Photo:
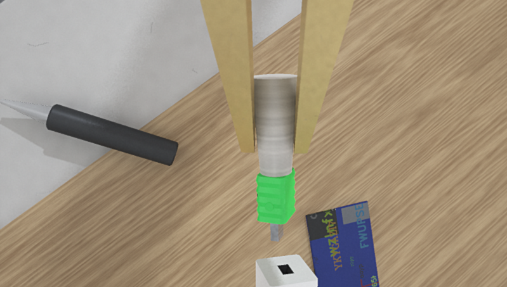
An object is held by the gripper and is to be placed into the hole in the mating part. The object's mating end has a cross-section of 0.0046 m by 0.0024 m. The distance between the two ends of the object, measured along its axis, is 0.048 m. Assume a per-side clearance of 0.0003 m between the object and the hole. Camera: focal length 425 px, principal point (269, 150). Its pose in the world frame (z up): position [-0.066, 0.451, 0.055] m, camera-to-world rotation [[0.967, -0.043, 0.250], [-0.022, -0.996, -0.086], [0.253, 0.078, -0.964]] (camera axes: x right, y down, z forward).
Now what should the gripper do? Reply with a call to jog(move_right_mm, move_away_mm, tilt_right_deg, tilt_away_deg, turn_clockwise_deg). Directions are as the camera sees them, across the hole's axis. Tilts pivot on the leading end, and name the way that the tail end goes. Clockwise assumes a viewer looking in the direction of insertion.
jog(2.6, -10.4, 2, 3, -37)
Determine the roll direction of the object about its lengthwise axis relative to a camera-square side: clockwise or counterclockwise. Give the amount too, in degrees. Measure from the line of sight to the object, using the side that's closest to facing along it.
Hard to tell from this view: somewhere between 35° clockwise and 6° clockwise. A closer look or another angle would help.
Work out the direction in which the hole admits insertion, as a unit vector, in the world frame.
[0.00, -0.99, -0.14]
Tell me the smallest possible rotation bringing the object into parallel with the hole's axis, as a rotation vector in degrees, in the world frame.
[-2, 0, -3]
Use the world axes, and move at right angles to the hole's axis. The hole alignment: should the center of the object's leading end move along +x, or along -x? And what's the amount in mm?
0.5 mm -x
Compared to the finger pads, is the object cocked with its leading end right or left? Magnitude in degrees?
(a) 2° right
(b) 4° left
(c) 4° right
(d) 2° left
a
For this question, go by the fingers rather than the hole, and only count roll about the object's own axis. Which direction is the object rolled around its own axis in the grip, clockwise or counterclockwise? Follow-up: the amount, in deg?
Hard to tell from this view: probably between 24° clockwise and 5° counterclockwise. I'd look again from closer, or from another side.
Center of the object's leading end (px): (277, 237)
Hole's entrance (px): (285, 269)
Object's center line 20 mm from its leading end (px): (276, 174)
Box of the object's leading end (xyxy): [270, 233, 283, 241]
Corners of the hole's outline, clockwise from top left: (277, 265), (287, 264), (293, 273), (283, 274)
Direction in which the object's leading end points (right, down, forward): [0.02, 0.96, 0.27]
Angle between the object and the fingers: 37°
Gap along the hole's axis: 4.6 mm
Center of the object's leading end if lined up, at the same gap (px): (285, 253)
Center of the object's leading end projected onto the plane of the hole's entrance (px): (276, 252)
